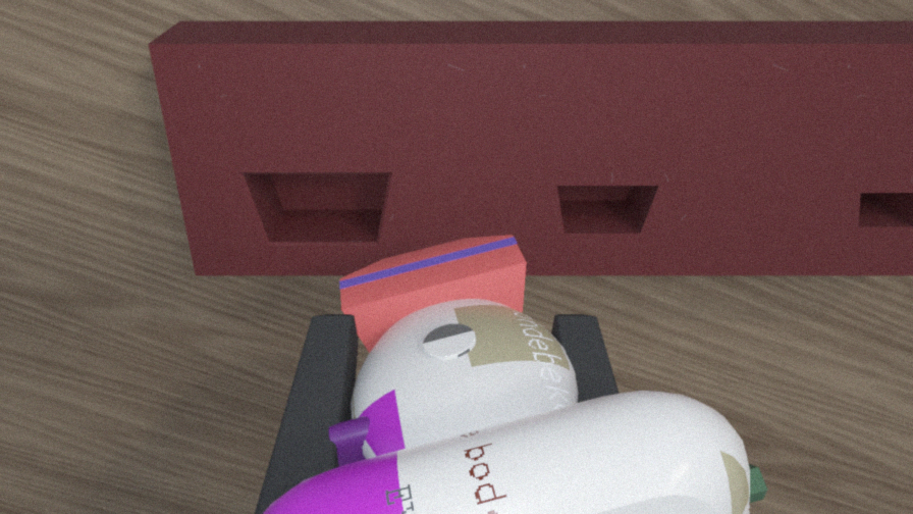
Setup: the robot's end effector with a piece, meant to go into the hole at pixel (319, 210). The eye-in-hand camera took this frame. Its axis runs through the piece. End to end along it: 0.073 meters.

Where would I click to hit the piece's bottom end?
(428, 266)

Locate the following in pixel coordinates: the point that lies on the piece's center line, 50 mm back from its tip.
(478, 451)

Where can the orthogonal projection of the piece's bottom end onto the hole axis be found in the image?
(298, 268)

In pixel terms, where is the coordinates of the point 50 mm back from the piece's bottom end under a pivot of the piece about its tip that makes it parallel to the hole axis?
(417, 459)

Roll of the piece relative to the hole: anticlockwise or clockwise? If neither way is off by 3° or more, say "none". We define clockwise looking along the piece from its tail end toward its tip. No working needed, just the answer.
anticlockwise

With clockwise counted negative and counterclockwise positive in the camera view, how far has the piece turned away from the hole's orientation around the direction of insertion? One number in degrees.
+11°

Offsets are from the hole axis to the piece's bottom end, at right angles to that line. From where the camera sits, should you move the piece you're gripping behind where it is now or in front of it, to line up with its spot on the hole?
Behind

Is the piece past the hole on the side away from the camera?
No

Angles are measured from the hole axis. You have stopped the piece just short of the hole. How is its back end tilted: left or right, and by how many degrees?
Right, 9°

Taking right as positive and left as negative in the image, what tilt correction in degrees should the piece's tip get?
9°

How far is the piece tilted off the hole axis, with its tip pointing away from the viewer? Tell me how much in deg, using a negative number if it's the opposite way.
3

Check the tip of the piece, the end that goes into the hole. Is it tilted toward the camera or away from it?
Away from it

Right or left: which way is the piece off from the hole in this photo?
It's off to the right.
